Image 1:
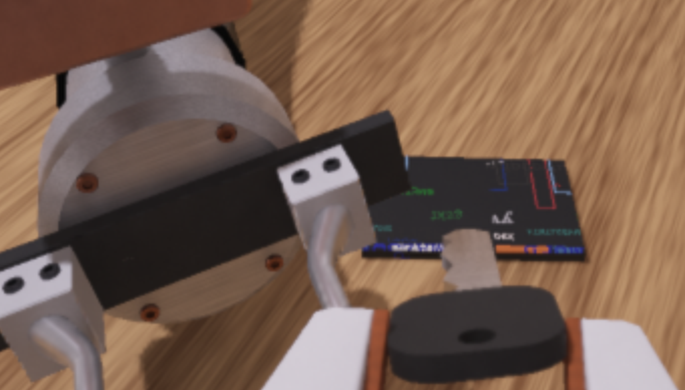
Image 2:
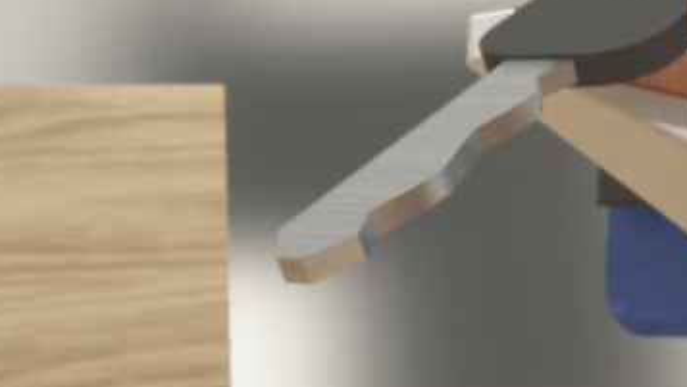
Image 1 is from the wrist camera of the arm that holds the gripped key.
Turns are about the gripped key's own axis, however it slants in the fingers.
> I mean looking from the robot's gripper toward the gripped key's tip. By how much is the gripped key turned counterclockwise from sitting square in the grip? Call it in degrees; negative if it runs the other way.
7

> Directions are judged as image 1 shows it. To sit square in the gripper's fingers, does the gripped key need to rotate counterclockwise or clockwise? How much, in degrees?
7° clockwise

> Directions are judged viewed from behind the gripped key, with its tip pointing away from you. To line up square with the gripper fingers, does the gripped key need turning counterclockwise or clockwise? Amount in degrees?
7° clockwise

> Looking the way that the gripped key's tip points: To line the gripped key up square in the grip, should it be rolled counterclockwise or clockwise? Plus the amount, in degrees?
7° clockwise
